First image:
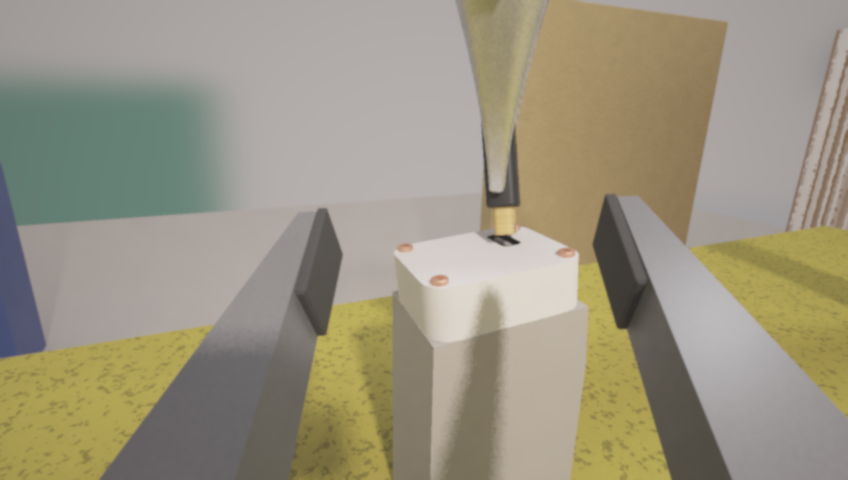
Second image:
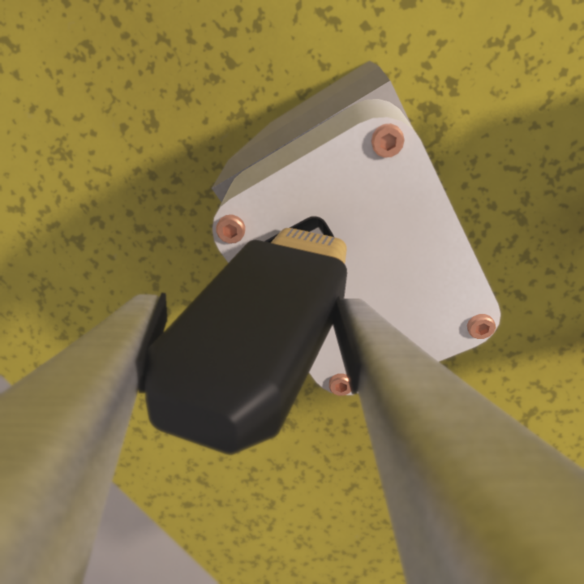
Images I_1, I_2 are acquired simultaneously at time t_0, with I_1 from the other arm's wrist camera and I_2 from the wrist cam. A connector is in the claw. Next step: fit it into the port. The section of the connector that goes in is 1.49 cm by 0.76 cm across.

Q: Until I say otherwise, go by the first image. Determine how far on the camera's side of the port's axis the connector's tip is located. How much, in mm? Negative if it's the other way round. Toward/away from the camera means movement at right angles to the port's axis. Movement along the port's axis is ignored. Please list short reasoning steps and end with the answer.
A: The first image: tip at (505, 234), port at (503, 239)
The second image: tip at (312, 248), port at (297, 245)
Let g be the gap along the axis, d the offset away from the first image's camera, and s the offset to the right in the first image
s ≈ 1.0 mm
In the first image it looks 2.2 mm out along the axis: 0.95 g + 0.33 d = 2.2
In the second image it looks 3.3 mm across the axis (right is positive): -0.99 d - 0.13 s = 3.3
Solving: g = 3.5 mm, d = -3.5 mm
=> 3.5
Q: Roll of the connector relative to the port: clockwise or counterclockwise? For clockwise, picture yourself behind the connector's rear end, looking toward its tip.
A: Clockwise
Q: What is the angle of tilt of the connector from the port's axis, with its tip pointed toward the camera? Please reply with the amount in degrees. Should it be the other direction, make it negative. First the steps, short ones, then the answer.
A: If it were straight, the connector would be seen about 72° from end-on
It's seen about 89° from end-on
Its rear end leans 89 - 72 = 17° away from the camera, so its tip points toward the camera
=> 17
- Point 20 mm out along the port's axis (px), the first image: (502, 192)
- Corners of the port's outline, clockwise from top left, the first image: (485, 236), (502, 233), (522, 243), (504, 246)
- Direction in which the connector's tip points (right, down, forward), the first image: [0.07, 1.00, 0.02]
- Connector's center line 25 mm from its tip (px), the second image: (267, 313)
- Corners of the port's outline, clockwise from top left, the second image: (257, 246), (318, 214), (336, 244), (277, 274)
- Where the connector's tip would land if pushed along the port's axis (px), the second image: (312, 241)
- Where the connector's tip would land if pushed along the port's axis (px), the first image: (506, 242)
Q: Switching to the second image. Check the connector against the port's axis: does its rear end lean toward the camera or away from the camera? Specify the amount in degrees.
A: 4° away
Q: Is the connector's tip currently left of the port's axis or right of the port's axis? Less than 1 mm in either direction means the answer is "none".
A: Right
